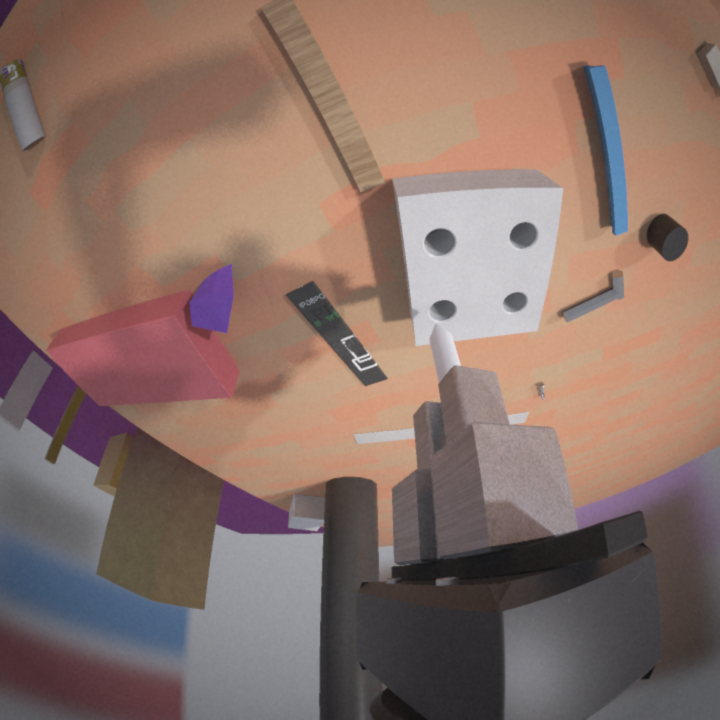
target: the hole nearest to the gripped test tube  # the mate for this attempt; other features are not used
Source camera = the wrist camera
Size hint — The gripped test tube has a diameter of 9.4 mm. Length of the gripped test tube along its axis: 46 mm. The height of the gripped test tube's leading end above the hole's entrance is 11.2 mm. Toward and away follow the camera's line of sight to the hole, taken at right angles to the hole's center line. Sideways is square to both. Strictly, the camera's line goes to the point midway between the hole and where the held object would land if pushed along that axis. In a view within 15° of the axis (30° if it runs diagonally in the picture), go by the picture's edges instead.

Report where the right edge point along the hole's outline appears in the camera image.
(455,308)
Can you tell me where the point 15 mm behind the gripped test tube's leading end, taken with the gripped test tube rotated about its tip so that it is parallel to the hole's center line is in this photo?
(443,351)
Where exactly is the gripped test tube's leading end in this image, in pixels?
(436,325)
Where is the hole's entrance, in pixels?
(442,311)
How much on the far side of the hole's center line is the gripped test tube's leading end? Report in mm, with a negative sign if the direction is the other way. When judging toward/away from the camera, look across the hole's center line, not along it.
-3.1
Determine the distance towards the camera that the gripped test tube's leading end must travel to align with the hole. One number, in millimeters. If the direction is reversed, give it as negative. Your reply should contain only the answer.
-3.1
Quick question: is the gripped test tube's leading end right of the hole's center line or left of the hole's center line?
left
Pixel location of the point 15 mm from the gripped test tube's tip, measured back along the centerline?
(443,350)
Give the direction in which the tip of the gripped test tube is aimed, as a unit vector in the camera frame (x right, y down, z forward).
[-0.01, -0.72, 0.69]
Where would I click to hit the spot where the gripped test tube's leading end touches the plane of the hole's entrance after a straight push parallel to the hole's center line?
(432,308)
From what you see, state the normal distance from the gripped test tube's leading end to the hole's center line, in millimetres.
5.0
